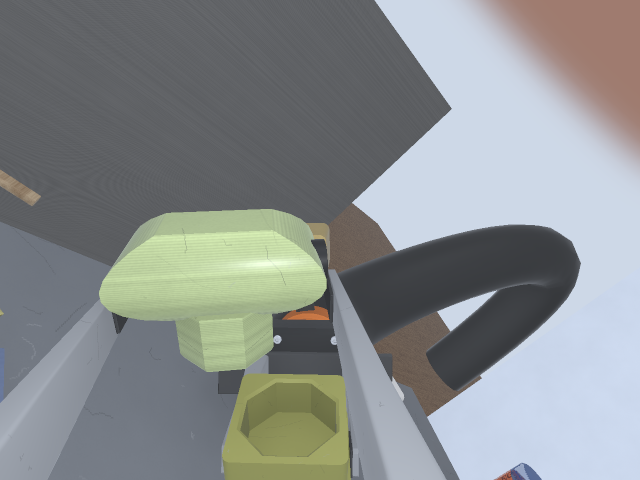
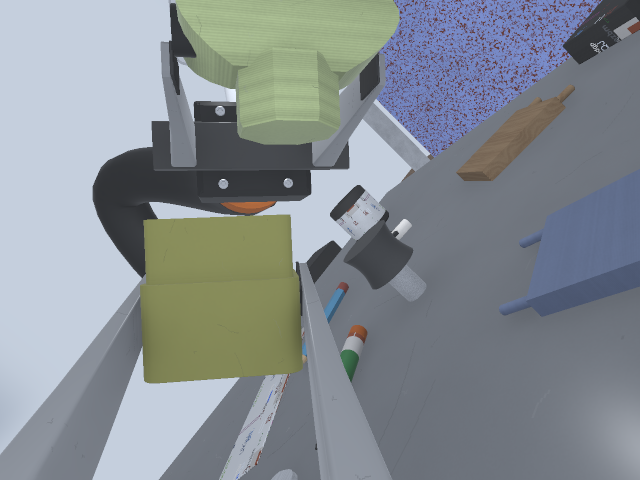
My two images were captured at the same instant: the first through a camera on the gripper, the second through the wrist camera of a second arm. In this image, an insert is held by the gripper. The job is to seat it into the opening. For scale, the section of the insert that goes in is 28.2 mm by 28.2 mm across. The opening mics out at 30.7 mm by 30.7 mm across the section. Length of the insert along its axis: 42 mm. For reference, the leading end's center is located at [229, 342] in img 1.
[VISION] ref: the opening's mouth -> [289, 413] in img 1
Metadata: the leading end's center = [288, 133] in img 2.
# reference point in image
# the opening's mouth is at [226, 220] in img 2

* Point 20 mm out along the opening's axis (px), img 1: [288, 365]
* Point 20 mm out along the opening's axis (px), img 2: [223, 153]
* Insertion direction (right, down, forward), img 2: [0.04, 1.00, 0.00]
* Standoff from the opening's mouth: 24.2 mm
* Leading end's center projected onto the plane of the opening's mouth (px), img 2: [292, 217]
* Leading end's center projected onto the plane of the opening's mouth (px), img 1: [234, 399]
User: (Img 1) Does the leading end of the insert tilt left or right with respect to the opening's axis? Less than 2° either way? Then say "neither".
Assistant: neither
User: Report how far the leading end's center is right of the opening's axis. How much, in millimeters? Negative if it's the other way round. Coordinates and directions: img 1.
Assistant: -18.1
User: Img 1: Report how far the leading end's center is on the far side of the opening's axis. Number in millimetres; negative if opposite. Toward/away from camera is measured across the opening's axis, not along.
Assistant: 9.3
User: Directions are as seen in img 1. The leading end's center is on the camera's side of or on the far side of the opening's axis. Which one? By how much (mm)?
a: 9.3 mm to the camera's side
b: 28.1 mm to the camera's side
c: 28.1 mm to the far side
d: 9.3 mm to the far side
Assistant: d
